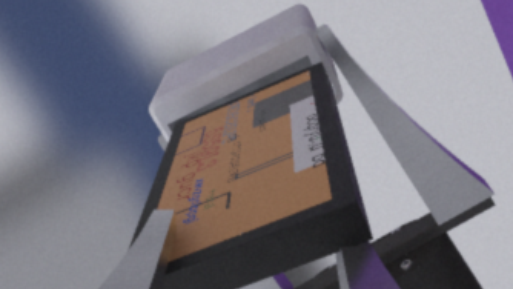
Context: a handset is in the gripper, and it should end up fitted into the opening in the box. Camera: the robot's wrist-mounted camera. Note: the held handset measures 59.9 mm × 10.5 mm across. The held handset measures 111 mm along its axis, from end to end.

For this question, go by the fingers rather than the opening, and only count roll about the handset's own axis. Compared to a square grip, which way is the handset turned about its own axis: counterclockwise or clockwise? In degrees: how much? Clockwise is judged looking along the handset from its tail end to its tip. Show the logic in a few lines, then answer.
Across its tip, its midline runs from (181, 135) to (327, 74)
Square in the fingers, that would run from (172, 105) to (332, 105)
So it's rolled about 24° counterclockwise
=> Counterclockwise, 24°

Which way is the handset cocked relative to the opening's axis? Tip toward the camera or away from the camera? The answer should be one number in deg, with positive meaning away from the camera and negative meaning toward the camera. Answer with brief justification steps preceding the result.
Tip at (252, 105)
50 mm back along its center line: (248, 159)
If it were straight, that would be at (248, 159)
The difference has a component of 0.0 px away from the camera
At about 2.99 px/mm, that's 0.0 / 2.99 = 0.0 mm
Its tail end leans asin(0.0 / 50) = 0° that way
=> 0

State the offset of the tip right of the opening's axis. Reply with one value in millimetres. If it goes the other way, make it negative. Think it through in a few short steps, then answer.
Tip at (252, 105), opening at (242, 103)
Gap along the axis ≈ 7.3 mm
Pushed straight in, it lands at (253, 99)
Its miss has a component of 10.0 px right
Scale that way ≈ 2.6 px/mm
Offset = 10.0 / 2.6 = 3.8 mm
=> 3.8

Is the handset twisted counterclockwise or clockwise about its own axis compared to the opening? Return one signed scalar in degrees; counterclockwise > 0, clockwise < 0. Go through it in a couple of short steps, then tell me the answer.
Across its tip, its midline runs from (181, 135) to (327, 74)
Matched to the opening, that would run from (183, 139) to (325, 70)
So it's rolled about 3° clockwise
=> -3

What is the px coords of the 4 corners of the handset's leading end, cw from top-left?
(175, 124), (321, 61), (332, 86), (187, 147)

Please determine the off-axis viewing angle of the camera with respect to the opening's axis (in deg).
19°

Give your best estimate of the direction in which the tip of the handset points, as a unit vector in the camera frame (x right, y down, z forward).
[0.01, -0.44, 0.90]

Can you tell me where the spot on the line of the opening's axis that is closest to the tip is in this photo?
(241, 109)
